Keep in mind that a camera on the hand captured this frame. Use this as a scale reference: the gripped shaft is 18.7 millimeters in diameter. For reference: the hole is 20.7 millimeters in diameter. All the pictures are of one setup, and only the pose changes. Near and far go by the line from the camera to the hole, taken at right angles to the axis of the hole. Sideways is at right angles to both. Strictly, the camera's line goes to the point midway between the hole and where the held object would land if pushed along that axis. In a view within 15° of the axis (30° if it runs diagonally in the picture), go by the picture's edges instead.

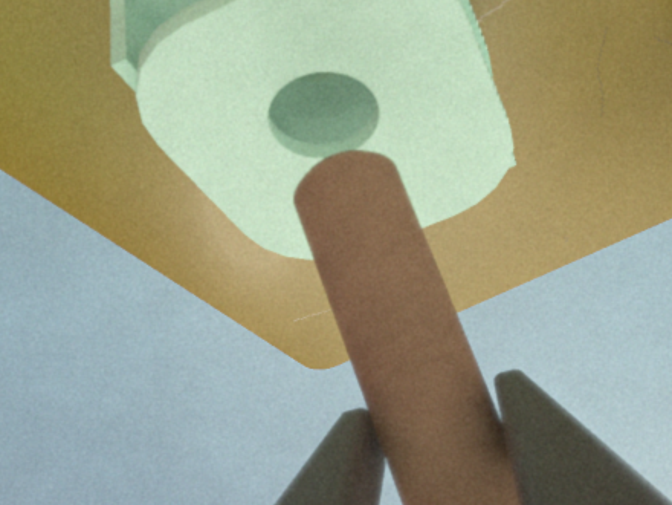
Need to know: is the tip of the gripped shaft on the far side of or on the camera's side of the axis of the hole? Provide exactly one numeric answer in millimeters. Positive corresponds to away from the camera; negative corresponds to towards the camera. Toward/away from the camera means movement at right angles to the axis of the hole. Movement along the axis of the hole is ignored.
-4.0

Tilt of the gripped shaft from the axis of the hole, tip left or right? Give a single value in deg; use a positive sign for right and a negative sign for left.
-10

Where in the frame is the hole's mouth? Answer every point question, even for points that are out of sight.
(324, 117)

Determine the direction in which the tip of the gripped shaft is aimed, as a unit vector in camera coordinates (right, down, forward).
[-0.35, -0.89, 0.29]

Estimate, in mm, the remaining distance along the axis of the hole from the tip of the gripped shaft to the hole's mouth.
19.0 mm

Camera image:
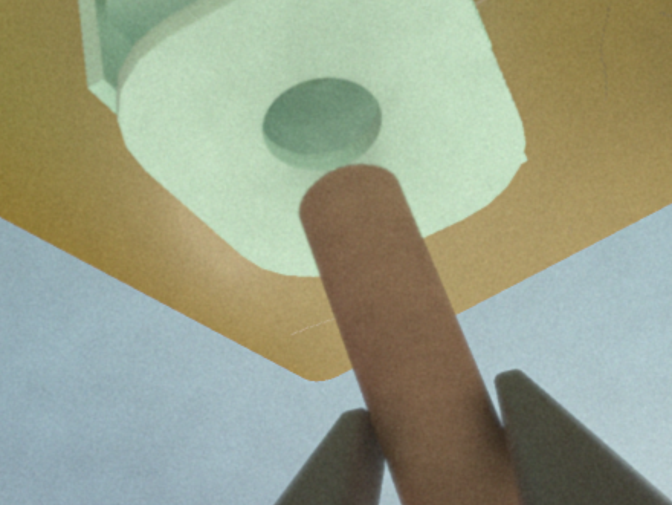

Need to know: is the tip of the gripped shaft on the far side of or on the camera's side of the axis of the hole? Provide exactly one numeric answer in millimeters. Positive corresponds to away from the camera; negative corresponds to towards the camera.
9.2

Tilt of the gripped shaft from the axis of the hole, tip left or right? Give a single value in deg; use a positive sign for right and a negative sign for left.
-5

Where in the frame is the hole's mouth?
(323, 126)

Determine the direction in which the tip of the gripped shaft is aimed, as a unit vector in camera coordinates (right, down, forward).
[-0.34, -0.86, 0.39]

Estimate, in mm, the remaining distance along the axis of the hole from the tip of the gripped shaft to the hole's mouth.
7.6 mm

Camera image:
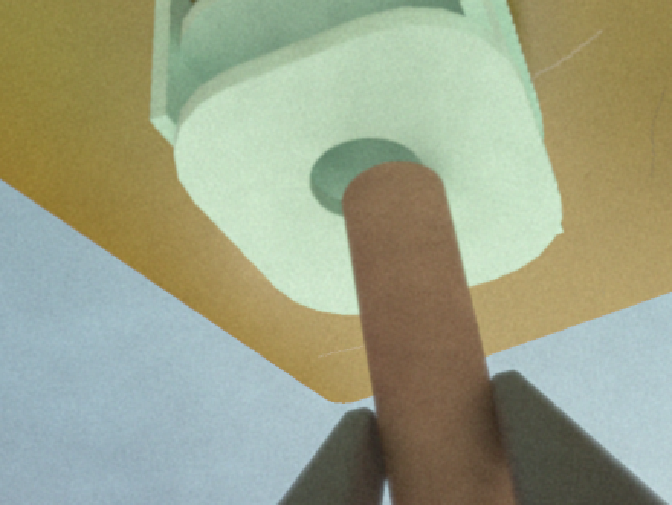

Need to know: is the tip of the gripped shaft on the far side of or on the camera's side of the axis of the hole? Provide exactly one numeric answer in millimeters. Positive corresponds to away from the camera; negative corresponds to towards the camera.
2.4

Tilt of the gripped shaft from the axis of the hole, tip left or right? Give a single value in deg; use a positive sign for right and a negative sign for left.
-4

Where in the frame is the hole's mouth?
(367, 181)

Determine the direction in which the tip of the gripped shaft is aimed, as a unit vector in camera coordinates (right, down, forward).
[-0.18, -0.88, 0.44]

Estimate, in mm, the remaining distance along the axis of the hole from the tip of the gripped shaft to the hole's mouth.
0.6 mm

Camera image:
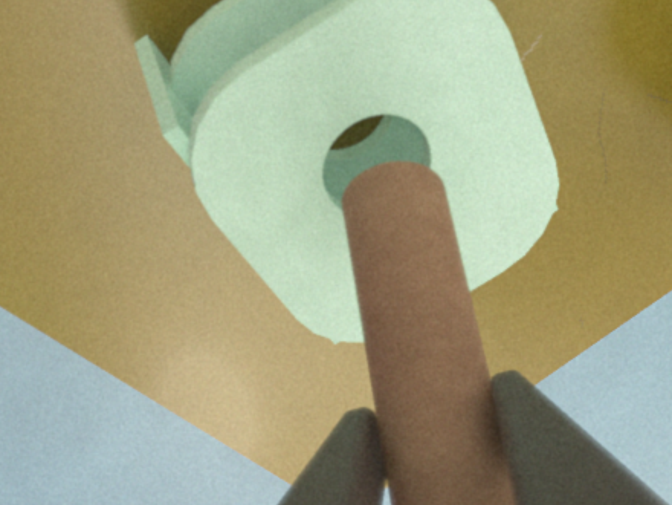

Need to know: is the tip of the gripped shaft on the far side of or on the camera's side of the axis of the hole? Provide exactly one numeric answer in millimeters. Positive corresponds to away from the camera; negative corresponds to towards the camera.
2.3

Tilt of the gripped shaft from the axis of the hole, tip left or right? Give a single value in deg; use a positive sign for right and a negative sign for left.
15

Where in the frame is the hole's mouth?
(377, 168)

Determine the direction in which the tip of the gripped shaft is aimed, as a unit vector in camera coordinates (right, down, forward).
[-0.18, -0.88, 0.44]

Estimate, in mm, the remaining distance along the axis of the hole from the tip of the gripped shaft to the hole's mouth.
4.7 mm

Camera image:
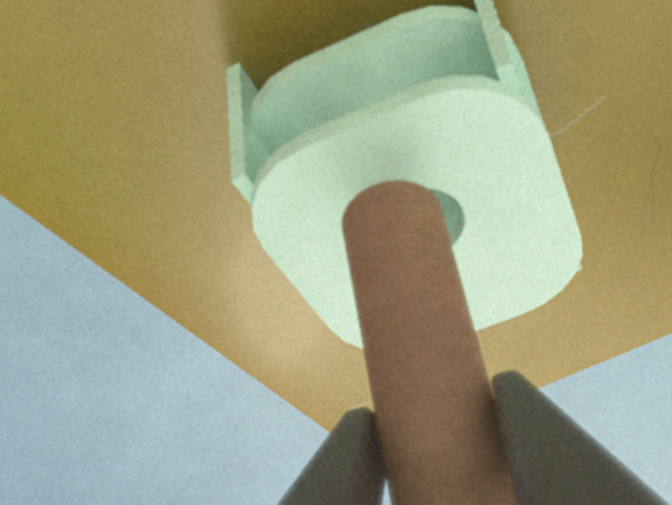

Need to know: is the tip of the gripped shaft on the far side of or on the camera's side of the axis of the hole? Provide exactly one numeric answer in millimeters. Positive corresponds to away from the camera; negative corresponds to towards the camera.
-13.2

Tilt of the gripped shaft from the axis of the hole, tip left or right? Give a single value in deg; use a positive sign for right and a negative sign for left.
-2

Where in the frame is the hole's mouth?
(415, 226)

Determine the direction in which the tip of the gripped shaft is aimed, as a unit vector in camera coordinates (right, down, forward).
[-0.19, -0.82, 0.54]

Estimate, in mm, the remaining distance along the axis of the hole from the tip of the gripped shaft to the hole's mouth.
8.5 mm

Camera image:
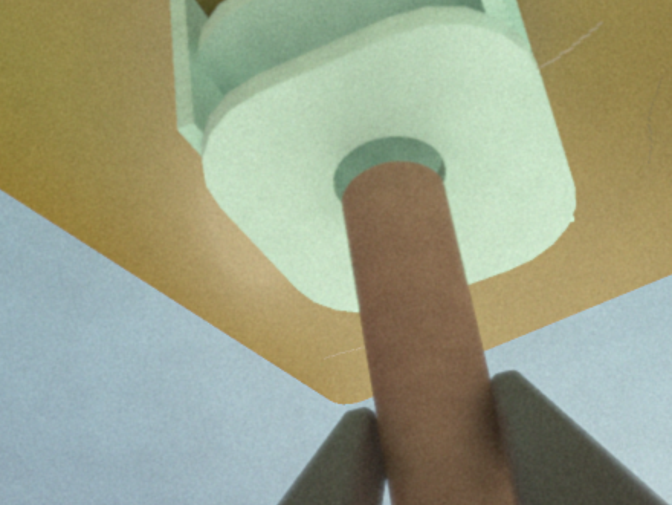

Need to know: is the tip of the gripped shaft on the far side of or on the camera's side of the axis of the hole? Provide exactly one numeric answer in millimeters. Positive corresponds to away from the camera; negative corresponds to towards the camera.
0.0

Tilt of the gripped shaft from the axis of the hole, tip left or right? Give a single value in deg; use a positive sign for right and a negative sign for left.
0

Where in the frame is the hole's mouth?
(389, 179)

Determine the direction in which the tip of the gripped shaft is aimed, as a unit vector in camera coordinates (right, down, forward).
[-0.18, -0.88, 0.44]

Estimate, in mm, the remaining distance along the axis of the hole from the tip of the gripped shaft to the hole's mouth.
2.8 mm

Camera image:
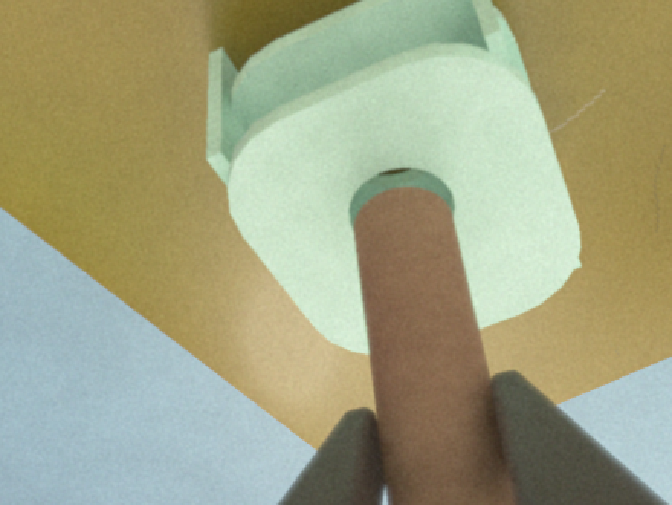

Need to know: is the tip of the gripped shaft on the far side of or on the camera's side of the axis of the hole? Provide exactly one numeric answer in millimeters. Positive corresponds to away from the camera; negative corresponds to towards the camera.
-2.0

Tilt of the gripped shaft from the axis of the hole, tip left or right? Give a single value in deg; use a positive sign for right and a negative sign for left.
0

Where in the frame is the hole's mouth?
(402, 212)

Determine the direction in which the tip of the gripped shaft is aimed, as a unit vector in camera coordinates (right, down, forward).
[-0.15, -0.80, 0.58]

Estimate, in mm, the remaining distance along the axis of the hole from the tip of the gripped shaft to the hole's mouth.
4.6 mm

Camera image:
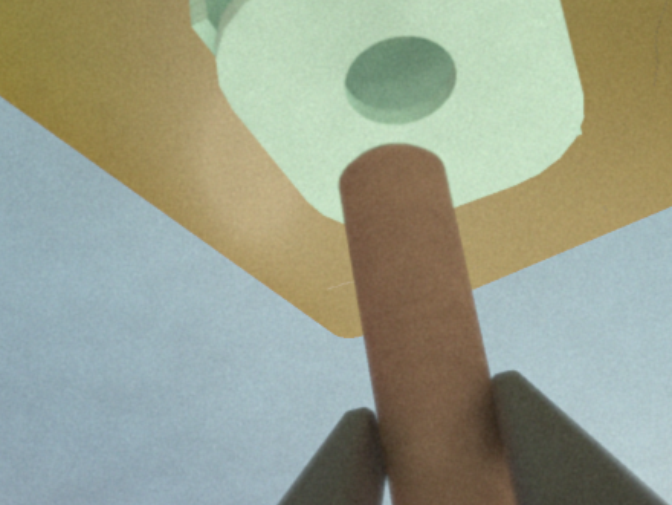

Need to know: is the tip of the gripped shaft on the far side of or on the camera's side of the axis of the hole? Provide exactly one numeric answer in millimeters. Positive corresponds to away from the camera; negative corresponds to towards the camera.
0.0

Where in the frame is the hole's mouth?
(401, 82)

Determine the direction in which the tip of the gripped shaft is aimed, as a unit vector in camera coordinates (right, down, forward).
[-0.18, -0.93, 0.32]

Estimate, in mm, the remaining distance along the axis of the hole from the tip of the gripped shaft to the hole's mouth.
19.1 mm
